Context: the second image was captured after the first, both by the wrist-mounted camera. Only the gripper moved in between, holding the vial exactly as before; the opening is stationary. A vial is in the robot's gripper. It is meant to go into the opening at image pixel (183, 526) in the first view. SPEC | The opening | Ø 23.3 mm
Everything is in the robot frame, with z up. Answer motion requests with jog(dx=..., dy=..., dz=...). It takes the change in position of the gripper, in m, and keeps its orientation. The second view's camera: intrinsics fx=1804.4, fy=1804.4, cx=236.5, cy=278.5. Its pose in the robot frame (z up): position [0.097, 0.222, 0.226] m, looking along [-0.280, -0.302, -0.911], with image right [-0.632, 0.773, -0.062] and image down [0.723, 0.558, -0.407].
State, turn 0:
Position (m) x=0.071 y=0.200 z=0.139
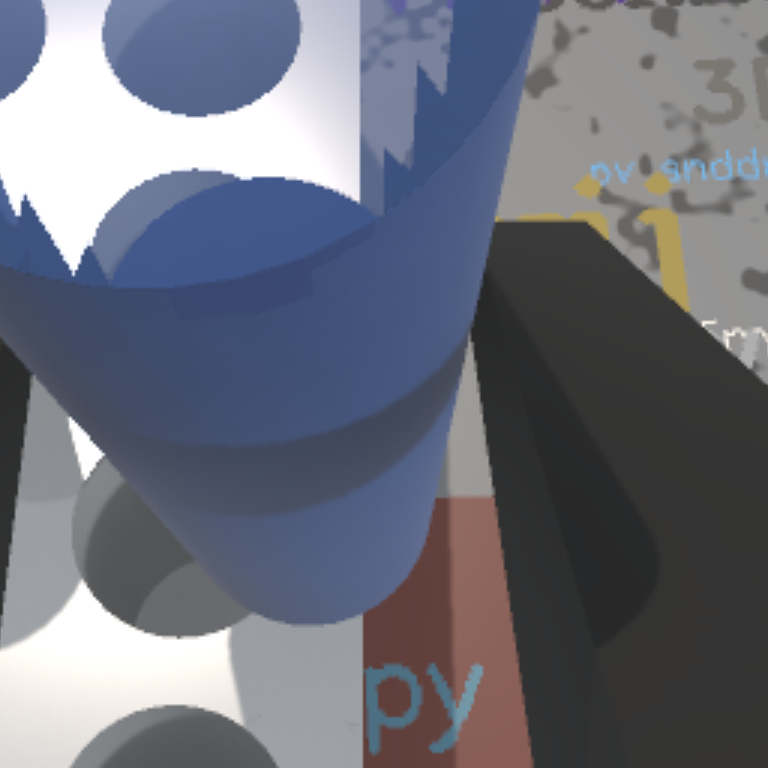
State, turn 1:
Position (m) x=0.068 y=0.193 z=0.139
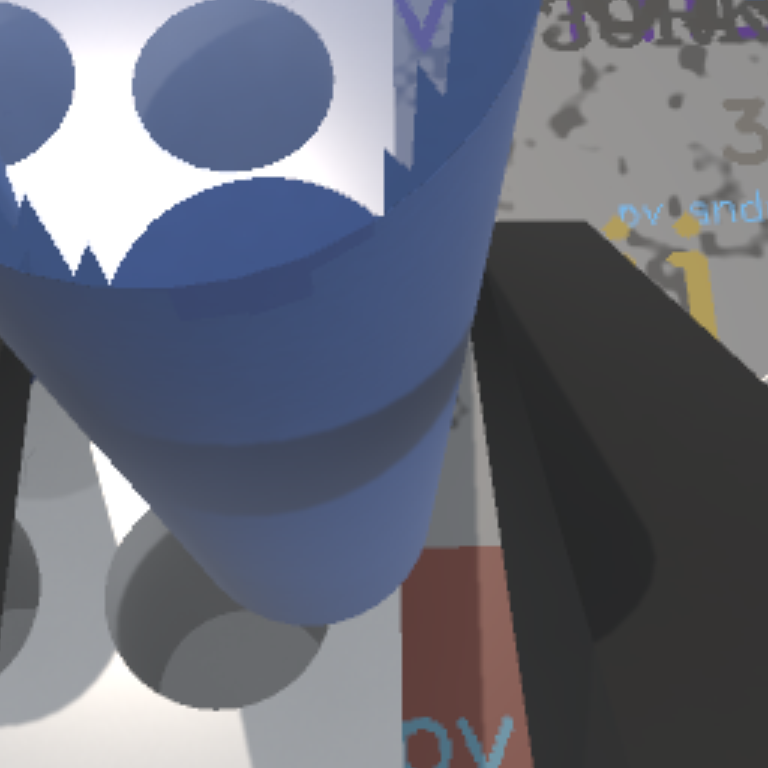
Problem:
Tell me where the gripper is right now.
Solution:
x=0.068 y=0.193 z=0.139
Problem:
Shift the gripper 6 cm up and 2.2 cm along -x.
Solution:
jog(dx=-0.022, dy=0.000, dz=0.060)
